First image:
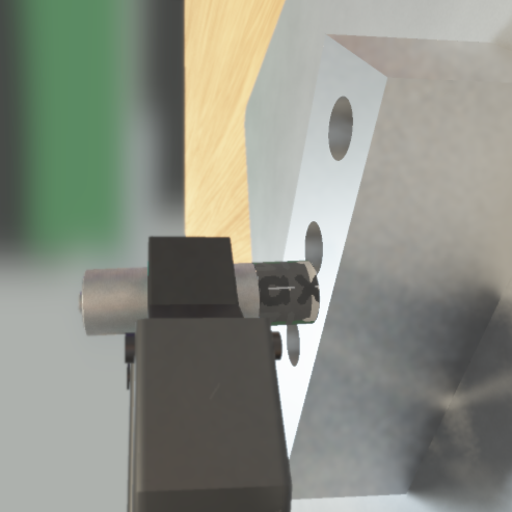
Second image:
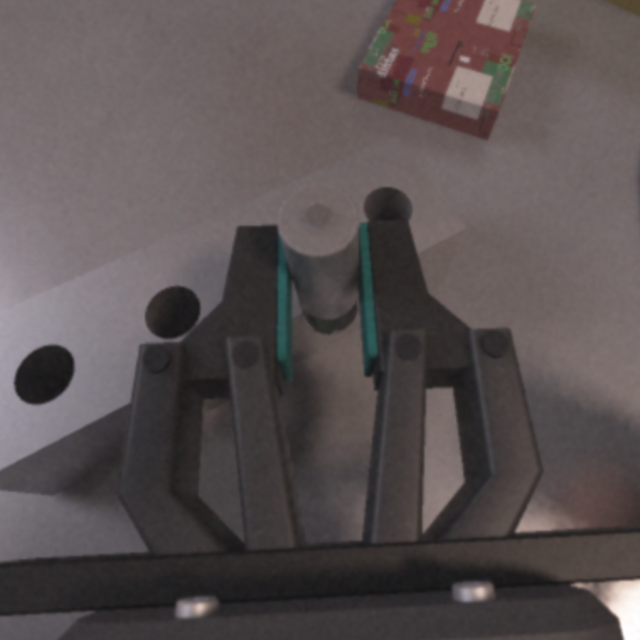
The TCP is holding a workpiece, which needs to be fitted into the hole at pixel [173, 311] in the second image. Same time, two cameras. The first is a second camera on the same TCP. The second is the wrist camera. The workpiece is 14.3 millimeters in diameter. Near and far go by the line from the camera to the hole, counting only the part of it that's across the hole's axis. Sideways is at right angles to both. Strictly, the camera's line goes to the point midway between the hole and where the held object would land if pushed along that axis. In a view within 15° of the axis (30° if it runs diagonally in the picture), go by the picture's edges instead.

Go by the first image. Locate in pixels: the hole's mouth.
(292, 341)

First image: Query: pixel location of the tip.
(310, 291)

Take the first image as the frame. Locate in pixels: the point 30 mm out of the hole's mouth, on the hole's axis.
(192, 342)

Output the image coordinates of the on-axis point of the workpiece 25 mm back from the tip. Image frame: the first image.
(200, 297)

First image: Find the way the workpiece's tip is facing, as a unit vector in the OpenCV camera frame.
[1.00, -0.04, 0.09]

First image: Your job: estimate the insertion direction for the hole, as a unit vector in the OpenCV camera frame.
[0.99, 0.01, 0.10]

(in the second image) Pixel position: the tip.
(329, 307)

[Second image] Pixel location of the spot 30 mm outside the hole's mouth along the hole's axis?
(138, 265)

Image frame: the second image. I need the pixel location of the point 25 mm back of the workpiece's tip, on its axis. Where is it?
(325, 270)

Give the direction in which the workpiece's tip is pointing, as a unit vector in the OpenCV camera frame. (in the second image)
[0.03, 0.51, 0.86]

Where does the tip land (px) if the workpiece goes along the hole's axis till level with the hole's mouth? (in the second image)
(330, 316)

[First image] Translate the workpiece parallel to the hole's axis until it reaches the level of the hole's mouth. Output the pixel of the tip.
(341, 291)

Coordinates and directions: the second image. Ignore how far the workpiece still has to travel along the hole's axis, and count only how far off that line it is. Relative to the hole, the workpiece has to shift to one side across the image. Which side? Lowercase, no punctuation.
left

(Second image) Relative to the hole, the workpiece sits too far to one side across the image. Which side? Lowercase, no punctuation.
right

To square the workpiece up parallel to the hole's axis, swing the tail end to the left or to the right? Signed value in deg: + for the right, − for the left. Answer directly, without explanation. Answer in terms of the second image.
+3

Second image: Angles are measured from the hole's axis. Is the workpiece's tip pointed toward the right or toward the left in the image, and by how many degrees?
Toward the right, 3°

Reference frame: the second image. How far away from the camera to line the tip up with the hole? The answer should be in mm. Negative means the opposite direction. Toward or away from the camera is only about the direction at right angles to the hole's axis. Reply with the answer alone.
+19

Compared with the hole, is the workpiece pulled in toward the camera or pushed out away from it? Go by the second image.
Pulled in

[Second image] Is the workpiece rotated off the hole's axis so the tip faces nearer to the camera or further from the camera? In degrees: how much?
1° further

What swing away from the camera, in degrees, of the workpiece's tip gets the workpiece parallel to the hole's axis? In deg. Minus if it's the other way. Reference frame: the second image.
-1
